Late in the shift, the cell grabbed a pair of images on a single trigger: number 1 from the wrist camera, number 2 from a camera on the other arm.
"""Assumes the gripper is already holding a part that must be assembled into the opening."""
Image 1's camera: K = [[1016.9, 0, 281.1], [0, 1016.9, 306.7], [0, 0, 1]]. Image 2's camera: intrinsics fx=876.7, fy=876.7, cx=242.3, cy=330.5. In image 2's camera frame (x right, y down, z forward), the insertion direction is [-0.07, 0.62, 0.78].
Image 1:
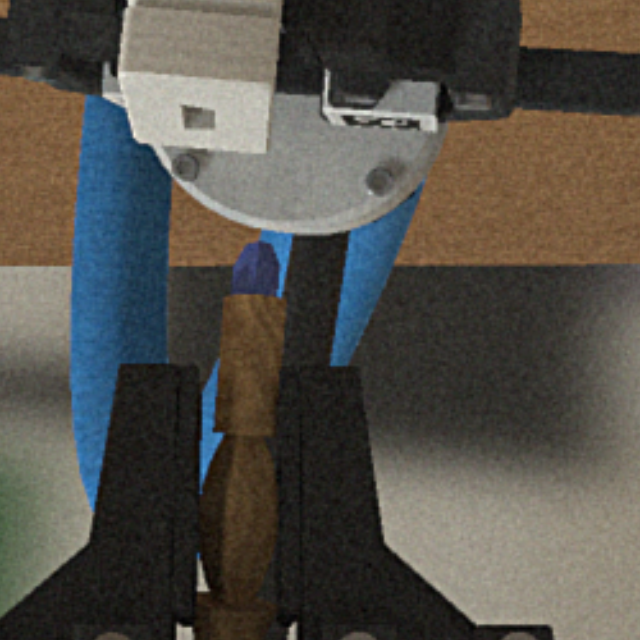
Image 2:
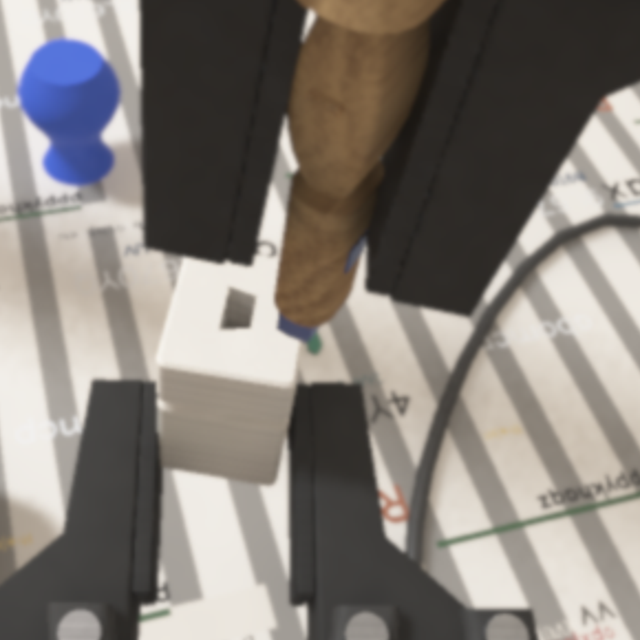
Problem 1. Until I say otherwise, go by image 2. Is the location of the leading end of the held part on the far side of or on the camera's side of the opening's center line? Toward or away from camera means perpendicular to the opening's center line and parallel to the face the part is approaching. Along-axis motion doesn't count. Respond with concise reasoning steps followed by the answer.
Image 2: tip at (305, 329), opening at (238, 309)
Image 1: tip at (259, 243), opening at (198, 118)
Let g be the gap along the axis, d the offset away from image 2's camera, and s the offset to the right in image 2
s ≈ 7.1 mm
In image 2 it looks -1.2 mm out along the axis: 0.64 g + 0.77 d - 0.04 s = -1.2
In image 1 it looks 13.0 mm out along the axis: 0.93 g - 0.37 d - 0.04 s = 13.0
Solving: g = 10.4 mm, d = -9.8 mm
Answer: Camera's side
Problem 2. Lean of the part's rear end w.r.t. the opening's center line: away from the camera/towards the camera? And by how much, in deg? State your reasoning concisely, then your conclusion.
If it were straight, the part would be seen about 39° from end-on
It's seen about 34° from end-on
Its rear end leans 39 - 34 = 5° towards the camera, so its tip points away from the camera
Answer: Towards, 5°
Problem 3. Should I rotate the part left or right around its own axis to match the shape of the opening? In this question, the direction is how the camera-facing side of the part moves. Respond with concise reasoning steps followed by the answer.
Across its tip, its midline runs from (297, 324) to (313, 333)
Matched to the opening, that would run from (296, 327) to (314, 330)
So it's rolled about 25° left
Answer: Right
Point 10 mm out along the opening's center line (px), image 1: (189, 209)
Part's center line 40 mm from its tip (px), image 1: (230, 610)
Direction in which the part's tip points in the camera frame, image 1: [0.08, -0.99, 0.12]
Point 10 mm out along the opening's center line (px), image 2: (244, 248)
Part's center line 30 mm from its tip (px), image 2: (356, 87)
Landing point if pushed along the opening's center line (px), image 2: (293, 389)
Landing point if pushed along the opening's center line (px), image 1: (266, 156)
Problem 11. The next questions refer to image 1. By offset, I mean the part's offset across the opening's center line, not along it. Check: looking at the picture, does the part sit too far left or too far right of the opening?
Too far right
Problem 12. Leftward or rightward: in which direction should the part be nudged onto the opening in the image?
Leftward
